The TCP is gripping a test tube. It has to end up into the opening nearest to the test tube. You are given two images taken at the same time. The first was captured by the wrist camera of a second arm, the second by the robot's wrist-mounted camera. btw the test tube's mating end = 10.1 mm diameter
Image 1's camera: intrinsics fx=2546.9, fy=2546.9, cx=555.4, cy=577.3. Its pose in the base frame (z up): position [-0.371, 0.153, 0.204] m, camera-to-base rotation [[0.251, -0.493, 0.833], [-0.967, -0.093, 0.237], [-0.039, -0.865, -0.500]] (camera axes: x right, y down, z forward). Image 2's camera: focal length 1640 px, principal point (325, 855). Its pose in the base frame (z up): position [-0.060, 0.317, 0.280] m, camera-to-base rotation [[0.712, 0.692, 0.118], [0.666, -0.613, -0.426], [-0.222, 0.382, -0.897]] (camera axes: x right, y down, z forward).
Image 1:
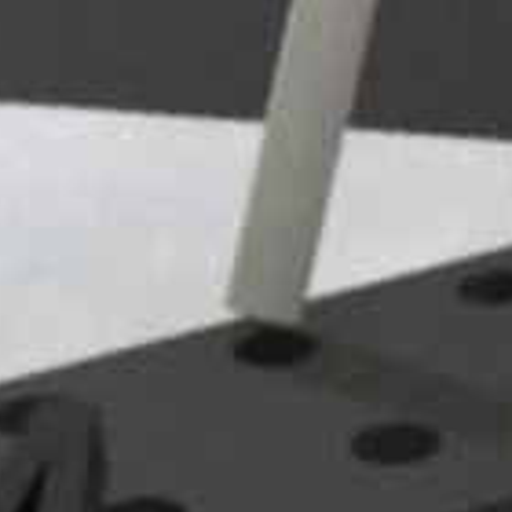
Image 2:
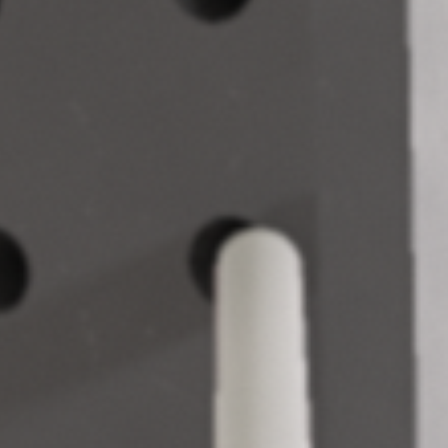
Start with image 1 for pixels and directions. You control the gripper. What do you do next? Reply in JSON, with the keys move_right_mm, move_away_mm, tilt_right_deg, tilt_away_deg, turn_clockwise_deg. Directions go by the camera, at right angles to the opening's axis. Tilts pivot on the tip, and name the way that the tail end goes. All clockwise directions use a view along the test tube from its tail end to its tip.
{"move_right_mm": 1.5, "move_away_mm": -4.2, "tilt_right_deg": -19, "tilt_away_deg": -23, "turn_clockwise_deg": 0}

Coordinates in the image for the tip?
(260, 319)

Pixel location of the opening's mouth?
(275, 348)

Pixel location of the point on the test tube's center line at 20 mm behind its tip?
(296, 166)

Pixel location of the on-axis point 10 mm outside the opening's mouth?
(268, 275)

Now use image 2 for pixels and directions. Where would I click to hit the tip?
(259, 264)

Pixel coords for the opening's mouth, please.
(230, 262)

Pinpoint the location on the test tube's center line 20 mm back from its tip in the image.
(260, 352)

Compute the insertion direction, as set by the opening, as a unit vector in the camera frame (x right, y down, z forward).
[0.22, -0.38, 0.90]

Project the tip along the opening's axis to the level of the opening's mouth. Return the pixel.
(264, 263)

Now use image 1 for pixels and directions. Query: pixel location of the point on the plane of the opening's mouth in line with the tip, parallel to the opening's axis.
(262, 336)
